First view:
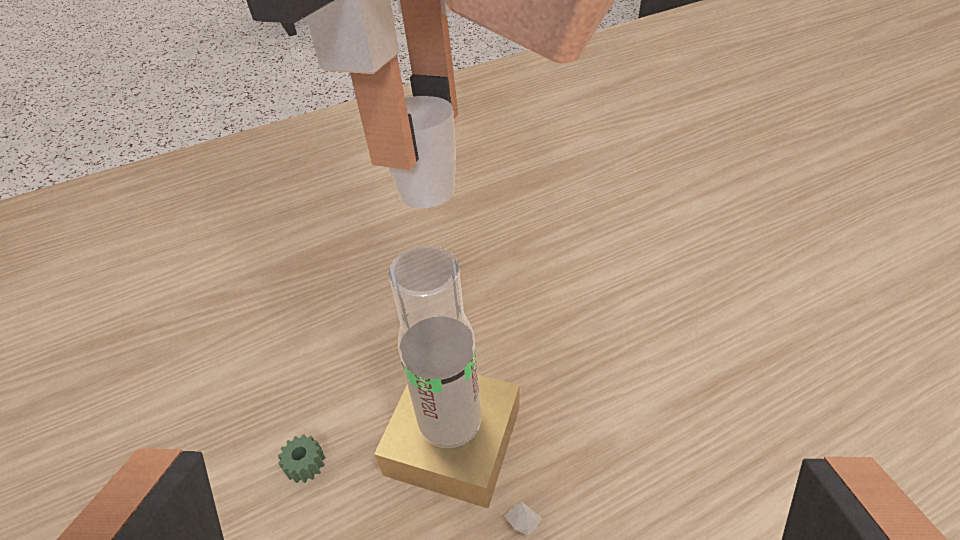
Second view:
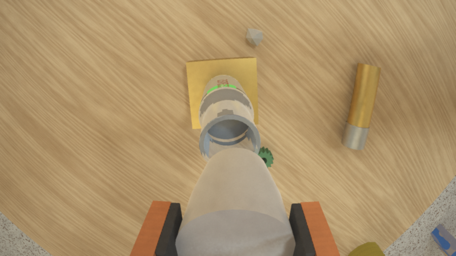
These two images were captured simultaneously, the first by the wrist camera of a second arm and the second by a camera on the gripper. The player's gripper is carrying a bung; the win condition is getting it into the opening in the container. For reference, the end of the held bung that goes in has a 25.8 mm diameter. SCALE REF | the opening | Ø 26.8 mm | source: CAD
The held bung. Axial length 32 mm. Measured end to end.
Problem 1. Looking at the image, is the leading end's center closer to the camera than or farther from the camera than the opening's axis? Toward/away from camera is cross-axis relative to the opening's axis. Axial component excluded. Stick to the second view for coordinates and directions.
closer
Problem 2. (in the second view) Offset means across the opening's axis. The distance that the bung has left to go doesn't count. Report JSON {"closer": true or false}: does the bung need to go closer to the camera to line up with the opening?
{"closer": false}
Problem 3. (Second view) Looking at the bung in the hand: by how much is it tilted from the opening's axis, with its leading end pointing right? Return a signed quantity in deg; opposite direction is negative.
4.7
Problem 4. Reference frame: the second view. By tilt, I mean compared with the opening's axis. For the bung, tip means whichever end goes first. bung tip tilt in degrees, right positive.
4.7
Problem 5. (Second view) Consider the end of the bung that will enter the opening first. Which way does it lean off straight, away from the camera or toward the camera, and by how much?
Toward the camera, 3.3°
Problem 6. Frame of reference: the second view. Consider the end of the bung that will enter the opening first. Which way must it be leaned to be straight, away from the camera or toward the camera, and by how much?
Away from the camera, 3.3°
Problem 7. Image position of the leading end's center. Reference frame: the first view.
(427, 192)
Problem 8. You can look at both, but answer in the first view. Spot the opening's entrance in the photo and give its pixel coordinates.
(423, 269)
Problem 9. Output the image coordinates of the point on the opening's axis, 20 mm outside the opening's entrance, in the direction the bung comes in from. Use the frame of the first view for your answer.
(418, 236)
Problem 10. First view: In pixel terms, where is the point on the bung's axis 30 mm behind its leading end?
(414, 119)
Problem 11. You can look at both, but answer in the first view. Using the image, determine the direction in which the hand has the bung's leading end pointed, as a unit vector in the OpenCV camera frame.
[0.08, 0.74, 0.66]
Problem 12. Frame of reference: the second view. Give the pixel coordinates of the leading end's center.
(236, 175)
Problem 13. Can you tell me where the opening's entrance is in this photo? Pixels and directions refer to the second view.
(230, 144)
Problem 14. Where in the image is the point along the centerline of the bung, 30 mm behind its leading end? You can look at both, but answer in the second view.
(235, 245)
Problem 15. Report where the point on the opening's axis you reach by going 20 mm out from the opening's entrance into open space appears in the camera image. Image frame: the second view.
(232, 162)
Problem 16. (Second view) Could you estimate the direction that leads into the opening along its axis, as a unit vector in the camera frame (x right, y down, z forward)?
[-0.04, -0.32, 0.95]
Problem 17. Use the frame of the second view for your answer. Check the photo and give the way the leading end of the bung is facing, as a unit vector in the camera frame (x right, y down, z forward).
[0.03, -0.38, 0.92]
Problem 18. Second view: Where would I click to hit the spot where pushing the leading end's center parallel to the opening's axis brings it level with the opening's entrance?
(229, 131)
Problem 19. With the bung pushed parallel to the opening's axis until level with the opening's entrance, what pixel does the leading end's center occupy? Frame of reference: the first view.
(438, 272)
